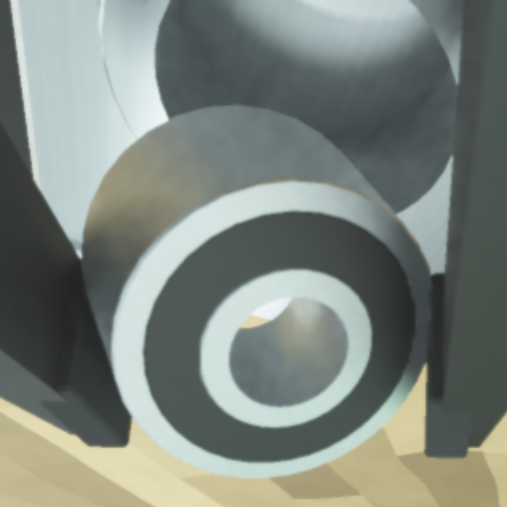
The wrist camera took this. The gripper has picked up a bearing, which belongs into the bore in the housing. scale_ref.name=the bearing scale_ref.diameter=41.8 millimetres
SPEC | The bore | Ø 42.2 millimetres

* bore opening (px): [312, 117]
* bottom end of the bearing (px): [244, 277]
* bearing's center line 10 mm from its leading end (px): [267, 316]
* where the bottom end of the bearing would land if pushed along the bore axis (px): [257, 142]
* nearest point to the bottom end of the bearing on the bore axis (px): [302, 256]
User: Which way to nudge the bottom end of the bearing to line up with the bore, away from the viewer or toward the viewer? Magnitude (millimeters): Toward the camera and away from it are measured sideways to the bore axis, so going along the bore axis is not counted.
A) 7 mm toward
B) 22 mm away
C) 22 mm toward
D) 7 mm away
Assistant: A
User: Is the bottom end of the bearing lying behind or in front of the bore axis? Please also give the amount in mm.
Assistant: 7 mm behind
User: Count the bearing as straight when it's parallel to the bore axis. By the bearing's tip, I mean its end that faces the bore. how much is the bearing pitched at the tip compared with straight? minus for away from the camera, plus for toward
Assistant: -27°
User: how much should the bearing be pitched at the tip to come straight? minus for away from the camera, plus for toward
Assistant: +27°
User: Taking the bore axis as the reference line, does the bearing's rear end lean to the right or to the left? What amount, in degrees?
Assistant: 21° right
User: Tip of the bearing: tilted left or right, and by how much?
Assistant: Left by 21°
